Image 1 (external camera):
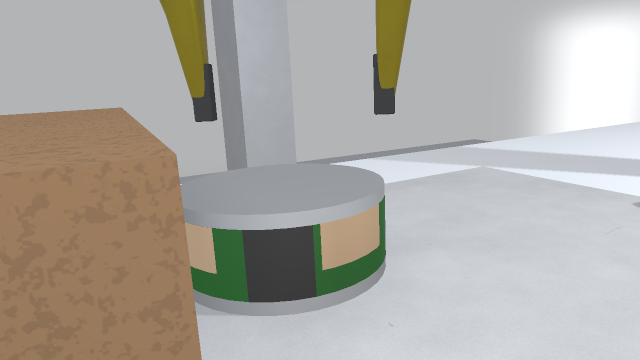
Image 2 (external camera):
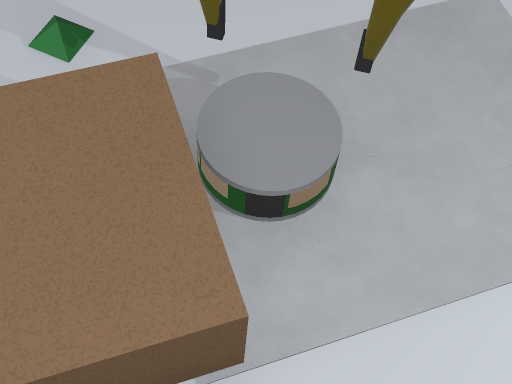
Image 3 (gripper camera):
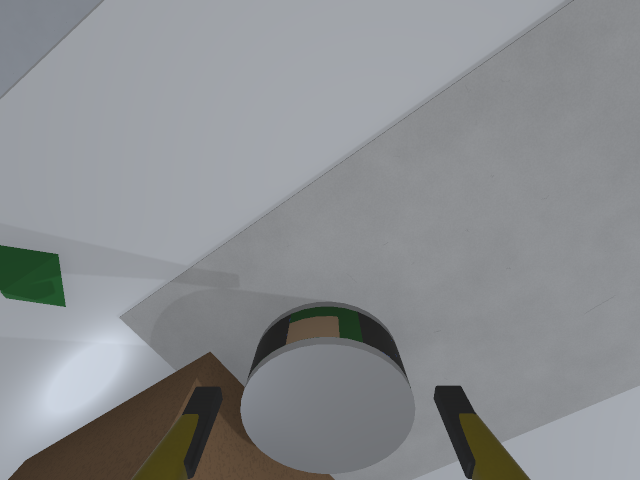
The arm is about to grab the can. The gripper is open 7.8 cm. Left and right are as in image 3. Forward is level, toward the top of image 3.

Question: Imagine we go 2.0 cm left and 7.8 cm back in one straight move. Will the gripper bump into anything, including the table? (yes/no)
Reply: yes
